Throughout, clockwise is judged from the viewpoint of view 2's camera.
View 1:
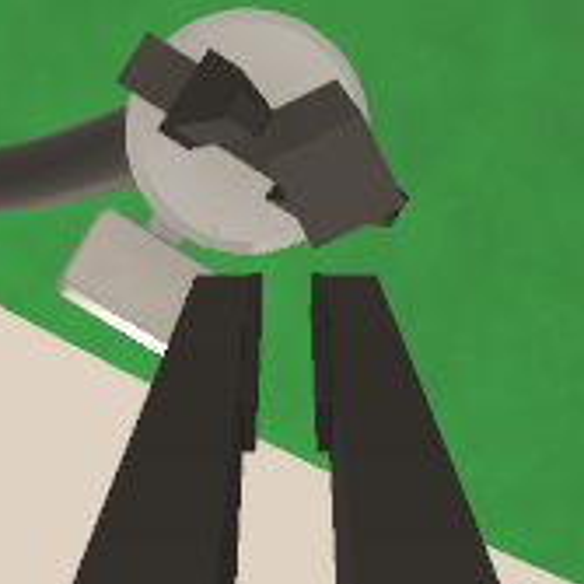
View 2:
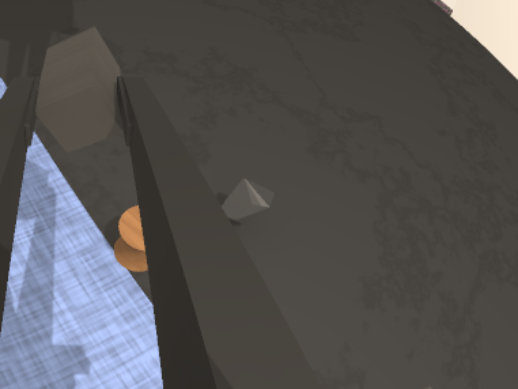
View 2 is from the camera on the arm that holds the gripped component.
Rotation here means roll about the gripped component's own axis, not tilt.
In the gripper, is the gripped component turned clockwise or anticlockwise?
anticlockwise
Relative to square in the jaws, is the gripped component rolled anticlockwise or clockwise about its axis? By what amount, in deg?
29.6° anticlockwise
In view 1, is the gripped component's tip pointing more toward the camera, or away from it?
toward
